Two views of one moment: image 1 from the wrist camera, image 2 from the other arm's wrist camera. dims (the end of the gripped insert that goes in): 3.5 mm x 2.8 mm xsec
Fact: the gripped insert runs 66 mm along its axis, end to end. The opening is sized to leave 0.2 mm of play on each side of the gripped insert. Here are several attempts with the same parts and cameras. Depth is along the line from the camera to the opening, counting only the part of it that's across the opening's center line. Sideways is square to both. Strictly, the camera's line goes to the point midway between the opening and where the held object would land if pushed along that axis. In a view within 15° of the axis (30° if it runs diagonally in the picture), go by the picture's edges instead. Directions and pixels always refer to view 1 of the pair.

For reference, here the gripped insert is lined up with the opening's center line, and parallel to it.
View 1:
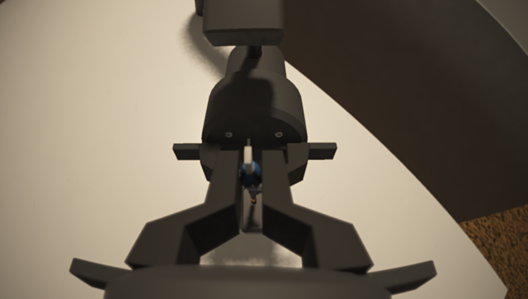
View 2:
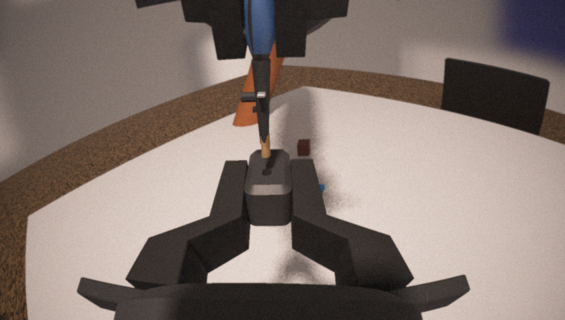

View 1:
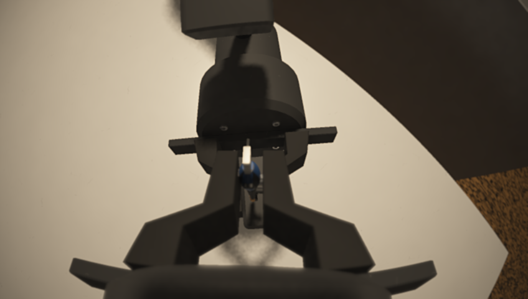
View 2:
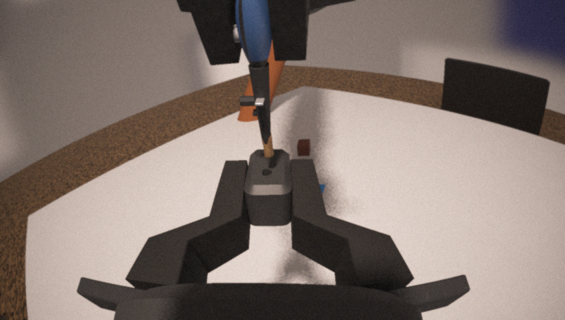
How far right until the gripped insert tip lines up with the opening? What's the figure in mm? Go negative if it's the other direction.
0.9

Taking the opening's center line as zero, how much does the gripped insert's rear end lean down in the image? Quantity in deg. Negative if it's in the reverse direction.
-11
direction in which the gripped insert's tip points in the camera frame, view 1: [-0.01, 0.40, 0.92]

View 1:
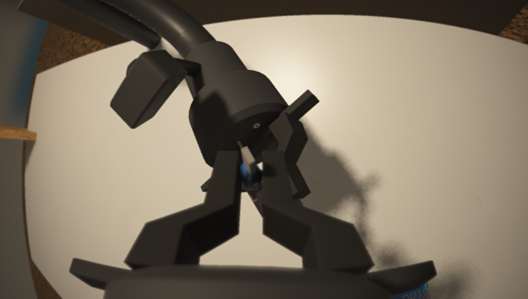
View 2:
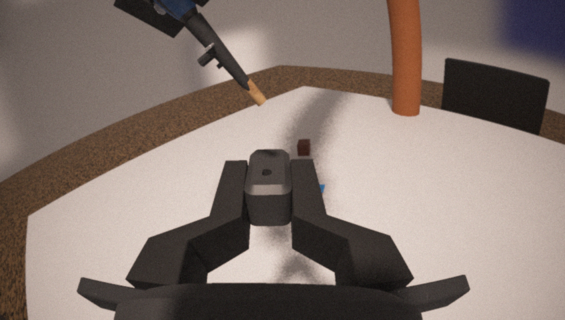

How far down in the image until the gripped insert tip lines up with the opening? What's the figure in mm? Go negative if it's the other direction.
2.2

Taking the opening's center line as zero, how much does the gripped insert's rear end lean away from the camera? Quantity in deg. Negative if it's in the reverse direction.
-33
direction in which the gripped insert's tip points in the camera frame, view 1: [-0.01, 0.40, 0.92]
